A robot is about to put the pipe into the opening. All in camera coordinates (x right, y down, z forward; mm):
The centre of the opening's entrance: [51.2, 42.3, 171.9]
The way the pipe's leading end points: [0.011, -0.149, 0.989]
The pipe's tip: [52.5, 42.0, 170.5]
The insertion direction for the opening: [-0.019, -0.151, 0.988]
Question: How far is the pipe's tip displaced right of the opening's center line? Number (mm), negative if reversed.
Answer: +1.3
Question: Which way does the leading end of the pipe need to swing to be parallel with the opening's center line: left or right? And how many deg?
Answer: Left, 2°
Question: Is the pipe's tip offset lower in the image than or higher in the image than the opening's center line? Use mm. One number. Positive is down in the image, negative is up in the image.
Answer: -0.6
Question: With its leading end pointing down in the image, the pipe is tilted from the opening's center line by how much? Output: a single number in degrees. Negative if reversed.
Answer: 0
